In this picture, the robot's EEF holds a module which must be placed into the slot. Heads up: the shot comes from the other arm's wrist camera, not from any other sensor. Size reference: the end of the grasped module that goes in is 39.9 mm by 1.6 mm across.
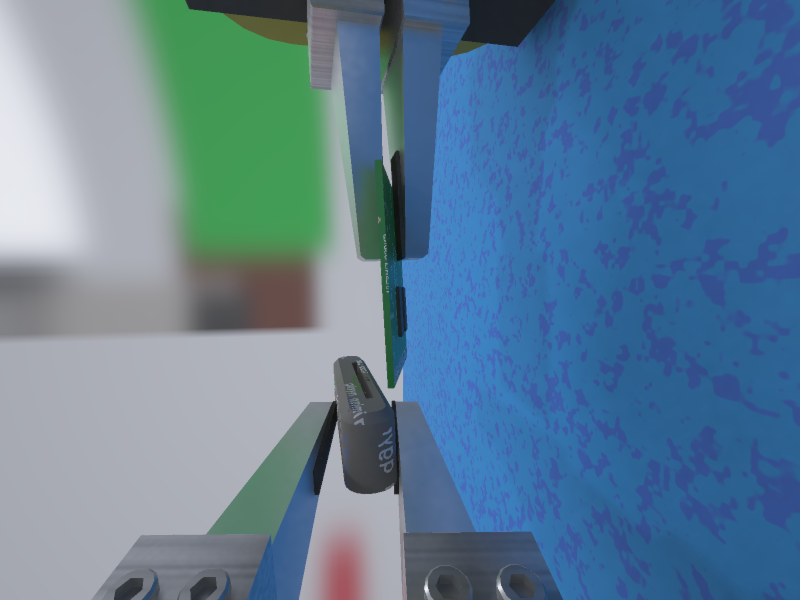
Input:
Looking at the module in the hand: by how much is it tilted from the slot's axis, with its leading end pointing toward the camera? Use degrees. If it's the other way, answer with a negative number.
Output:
1
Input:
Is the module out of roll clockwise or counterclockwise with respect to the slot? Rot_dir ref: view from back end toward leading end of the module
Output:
Clockwise
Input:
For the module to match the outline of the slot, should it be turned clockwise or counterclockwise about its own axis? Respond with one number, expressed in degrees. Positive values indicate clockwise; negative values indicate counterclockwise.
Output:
-18
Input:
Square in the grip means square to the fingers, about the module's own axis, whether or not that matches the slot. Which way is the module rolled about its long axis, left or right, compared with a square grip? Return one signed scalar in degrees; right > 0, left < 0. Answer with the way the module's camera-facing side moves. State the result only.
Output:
-20
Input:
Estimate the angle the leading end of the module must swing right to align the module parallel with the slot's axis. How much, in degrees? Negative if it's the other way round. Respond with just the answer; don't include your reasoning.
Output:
-1
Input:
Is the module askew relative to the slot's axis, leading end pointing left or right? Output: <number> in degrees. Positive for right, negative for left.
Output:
1
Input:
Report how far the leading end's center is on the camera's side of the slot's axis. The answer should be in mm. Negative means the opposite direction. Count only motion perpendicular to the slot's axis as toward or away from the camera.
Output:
1
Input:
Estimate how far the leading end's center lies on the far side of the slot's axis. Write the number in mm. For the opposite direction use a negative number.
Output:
-1
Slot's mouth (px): [360, 376]
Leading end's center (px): [399, 369]
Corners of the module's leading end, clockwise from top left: [402, 357], [407, 356], [394, 388], [387, 388]
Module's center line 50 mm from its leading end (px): [389, 195]
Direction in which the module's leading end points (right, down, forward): [0.06, 1.00, 0.01]
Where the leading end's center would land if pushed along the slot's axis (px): [399, 375]
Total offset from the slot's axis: 11 mm
